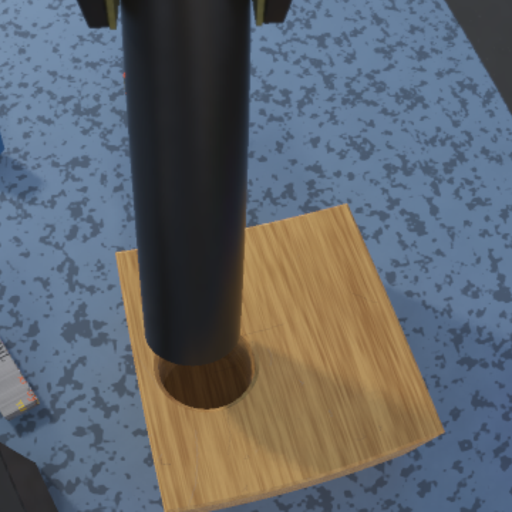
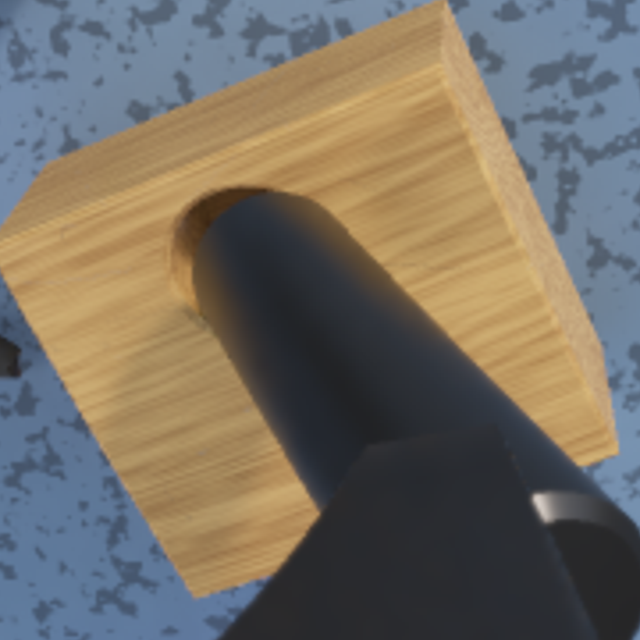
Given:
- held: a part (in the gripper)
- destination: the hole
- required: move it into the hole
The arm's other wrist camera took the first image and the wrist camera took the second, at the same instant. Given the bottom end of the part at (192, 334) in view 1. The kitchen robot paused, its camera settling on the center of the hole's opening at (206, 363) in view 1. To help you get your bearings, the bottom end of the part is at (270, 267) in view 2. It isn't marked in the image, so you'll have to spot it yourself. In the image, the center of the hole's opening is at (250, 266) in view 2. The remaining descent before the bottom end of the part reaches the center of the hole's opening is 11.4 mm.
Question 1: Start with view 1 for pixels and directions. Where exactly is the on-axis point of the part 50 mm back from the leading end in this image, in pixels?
(189, 199)
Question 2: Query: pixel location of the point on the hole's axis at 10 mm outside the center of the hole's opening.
(207, 354)
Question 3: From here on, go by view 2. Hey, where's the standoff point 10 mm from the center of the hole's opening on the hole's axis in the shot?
(242, 291)
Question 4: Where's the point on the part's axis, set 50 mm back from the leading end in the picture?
(359, 386)
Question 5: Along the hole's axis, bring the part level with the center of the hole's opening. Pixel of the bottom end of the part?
(278, 239)
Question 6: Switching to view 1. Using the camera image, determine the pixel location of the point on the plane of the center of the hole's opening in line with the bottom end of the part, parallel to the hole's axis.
(192, 346)
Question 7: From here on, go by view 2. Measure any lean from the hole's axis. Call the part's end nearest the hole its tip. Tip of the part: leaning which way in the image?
Left
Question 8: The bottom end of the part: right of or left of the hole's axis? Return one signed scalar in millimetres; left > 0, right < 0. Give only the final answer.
-3.2
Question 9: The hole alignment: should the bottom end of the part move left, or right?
Left
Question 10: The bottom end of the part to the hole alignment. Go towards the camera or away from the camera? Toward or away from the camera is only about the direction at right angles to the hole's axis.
Away
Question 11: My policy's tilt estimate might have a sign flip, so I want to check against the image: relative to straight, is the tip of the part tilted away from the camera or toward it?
The tip is tilted away from the camera.
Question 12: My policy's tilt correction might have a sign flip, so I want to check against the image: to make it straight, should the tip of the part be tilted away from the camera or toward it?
The tip should be tilted toward the camera.
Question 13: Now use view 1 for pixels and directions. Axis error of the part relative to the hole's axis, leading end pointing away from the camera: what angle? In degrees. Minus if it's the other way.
-21
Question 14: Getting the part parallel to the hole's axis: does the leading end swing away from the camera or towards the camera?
Away
